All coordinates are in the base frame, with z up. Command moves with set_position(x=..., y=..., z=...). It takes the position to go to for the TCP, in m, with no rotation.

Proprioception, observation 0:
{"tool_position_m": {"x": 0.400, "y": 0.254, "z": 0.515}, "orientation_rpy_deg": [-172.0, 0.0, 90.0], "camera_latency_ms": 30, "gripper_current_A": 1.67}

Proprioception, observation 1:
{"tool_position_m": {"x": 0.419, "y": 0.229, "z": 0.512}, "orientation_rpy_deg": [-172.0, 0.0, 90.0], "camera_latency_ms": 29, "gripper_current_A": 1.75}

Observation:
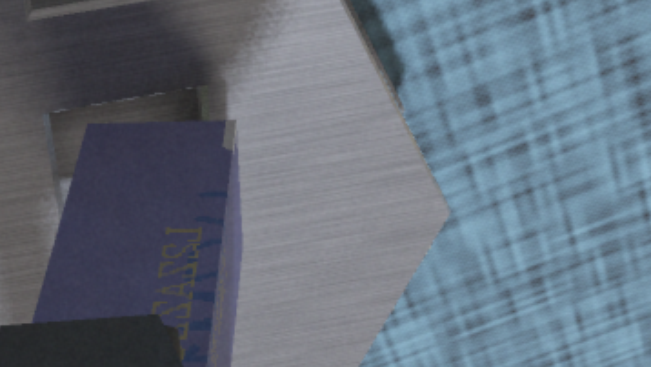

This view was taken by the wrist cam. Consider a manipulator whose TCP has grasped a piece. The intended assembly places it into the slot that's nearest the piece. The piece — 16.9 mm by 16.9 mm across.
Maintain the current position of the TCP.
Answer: set_position(x=0.419, y=0.229, z=0.512)
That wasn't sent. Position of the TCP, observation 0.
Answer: {"x": 0.400, "y": 0.254, "z": 0.515}
